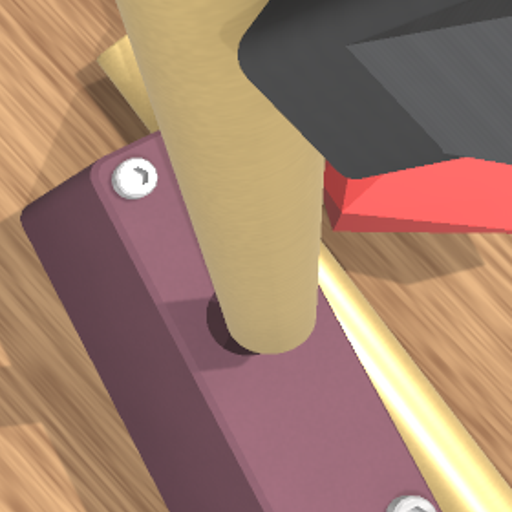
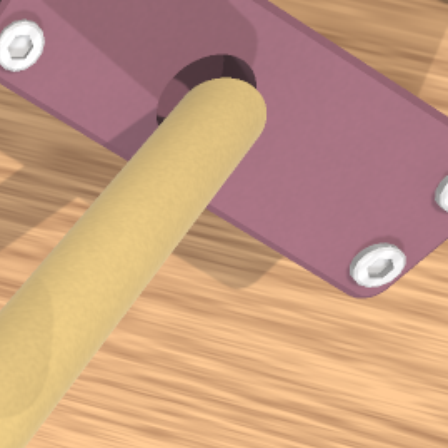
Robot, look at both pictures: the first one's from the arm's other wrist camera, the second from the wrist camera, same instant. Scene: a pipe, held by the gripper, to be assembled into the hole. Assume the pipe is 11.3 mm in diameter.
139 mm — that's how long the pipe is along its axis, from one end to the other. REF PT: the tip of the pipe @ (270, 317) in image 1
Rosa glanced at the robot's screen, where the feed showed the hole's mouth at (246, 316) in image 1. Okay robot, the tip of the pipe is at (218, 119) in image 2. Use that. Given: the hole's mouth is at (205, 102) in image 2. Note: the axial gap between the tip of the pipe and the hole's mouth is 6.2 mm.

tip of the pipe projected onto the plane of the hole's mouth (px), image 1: (246, 321)
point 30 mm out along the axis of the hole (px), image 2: (275, 169)

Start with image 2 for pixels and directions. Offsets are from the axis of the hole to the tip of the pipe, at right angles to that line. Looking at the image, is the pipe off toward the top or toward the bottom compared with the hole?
It's off toward the bottom of the image.

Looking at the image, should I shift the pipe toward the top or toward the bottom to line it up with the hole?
Shift it toward the top of the image.

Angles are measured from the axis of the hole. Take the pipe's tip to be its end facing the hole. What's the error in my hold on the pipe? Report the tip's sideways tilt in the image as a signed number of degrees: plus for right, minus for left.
28°

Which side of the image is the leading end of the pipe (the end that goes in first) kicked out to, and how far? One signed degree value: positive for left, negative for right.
-28°
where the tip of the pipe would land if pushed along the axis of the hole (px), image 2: (206, 107)
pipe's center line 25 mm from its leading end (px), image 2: (144, 211)

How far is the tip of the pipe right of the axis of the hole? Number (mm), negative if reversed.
0
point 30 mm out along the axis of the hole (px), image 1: (386, 291)

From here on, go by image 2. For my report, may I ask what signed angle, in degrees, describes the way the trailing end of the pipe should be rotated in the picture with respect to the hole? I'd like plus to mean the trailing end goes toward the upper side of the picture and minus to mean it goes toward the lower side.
+14°

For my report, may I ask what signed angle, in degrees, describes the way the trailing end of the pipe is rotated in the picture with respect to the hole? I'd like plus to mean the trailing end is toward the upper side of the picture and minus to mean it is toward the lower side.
-14°
